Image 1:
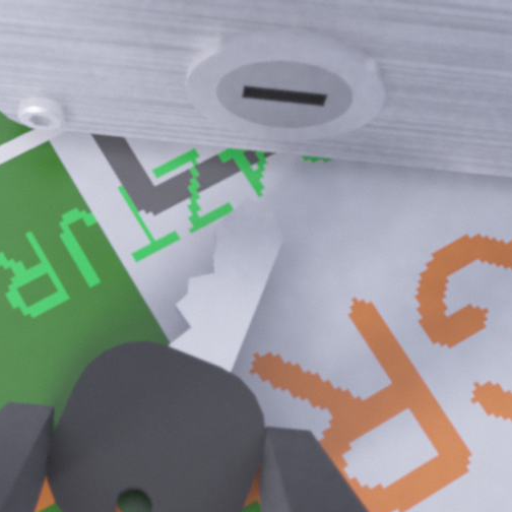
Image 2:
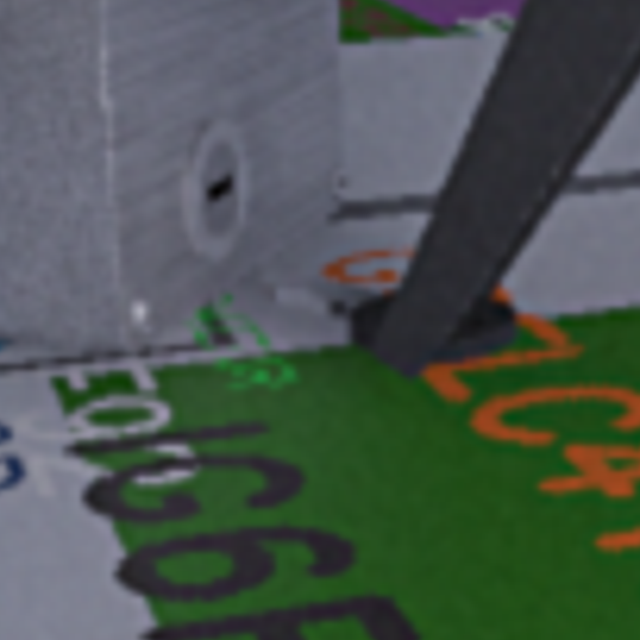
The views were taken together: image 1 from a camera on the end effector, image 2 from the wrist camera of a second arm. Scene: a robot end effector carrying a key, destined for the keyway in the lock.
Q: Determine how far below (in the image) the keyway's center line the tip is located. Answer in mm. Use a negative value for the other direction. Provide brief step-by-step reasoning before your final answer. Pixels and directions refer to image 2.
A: Tip at (265, 282), keyway at (220, 188)
Gap along the axis ≈ 7.0 mm
Pushed straight in, it lands at (222, 279)
Its miss has a component of 90.6 px down in the image
Scale that way ≈ 6.66 px/mm
Offset = 90.6 / 6.66 = 13.6 mm
Answer: 13.6
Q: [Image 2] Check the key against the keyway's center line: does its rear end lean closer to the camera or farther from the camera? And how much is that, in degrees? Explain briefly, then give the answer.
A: If it were straight, the key would be seen about 68° from end-on
It's seen about 53° from end-on
Its rear end leans 68 - 53 = 15° closer to the camera, so its tip points farther from the camera
Answer: closer, 15 degrees
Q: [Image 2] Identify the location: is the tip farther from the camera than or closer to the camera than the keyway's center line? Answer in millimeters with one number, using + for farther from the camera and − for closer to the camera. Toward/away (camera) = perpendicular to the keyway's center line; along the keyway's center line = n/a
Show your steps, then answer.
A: Image 2: tip at (265, 282), keyway at (220, 188)
Image 1: tip at (257, 205), keyway at (284, 95)
Let g be the gap along the axis, d the offset away from image 2's camera, and s the offset downward in image 2
s ≈ 13.6 mm
In image 2 it looks 7.4 mm out along the axis: 0.92 g + 0.4 d - 0.01 s = 7.4
In image 1 it looks -2.3 mm across the axis (right is positive): 0.93 d - 0.37 s = -2.3
Solving: g = 6.9 mm, d = 2.9 mm
Answer: 2.9
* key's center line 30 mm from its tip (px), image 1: (158, 446)
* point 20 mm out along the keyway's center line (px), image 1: (272, 272)
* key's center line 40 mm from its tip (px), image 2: (490, 337)
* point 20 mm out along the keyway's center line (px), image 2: (345, 195)
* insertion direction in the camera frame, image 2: [-0.98, -0.02, 0.21]
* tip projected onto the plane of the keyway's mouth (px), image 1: (261, 151)
